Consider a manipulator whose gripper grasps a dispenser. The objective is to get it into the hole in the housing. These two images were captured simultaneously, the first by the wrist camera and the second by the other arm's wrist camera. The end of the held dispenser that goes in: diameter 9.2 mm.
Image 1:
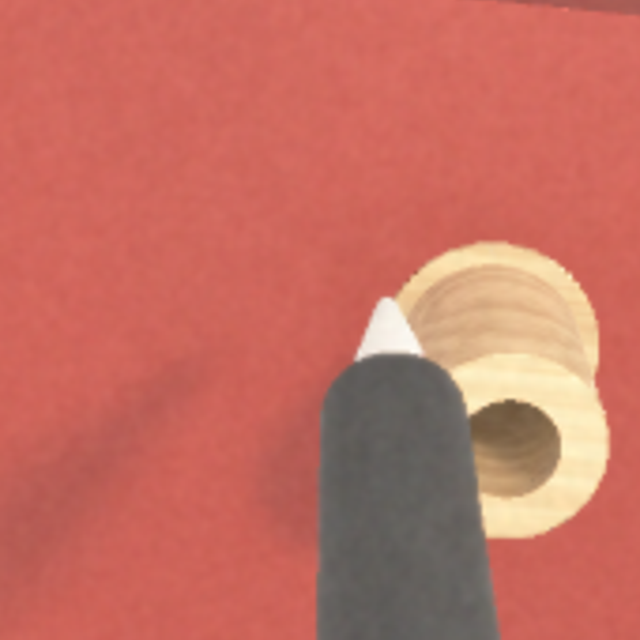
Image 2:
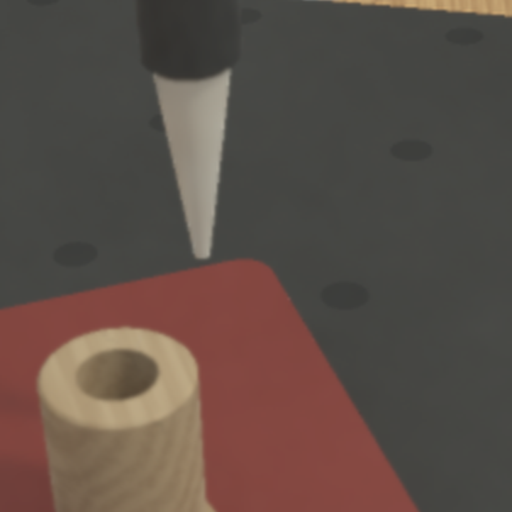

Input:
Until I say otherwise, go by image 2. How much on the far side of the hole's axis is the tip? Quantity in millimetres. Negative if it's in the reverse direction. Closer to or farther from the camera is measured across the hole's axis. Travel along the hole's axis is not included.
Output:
16
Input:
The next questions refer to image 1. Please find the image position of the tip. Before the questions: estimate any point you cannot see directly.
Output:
(386, 307)
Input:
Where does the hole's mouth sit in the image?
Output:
(508, 449)
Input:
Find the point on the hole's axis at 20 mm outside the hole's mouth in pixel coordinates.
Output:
(524, 537)
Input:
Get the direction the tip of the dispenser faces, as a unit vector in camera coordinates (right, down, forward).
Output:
[-0.03, -0.34, 0.94]
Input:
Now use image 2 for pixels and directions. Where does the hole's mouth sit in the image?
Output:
(117, 374)
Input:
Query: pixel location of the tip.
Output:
(202, 254)
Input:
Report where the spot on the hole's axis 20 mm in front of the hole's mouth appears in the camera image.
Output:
(102, 233)
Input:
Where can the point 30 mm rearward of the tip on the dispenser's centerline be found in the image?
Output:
(189, 34)
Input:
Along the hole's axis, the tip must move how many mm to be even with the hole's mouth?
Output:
5 mm
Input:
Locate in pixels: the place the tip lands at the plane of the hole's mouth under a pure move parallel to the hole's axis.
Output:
(204, 288)
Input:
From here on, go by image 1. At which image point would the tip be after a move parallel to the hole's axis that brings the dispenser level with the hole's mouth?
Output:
(385, 288)
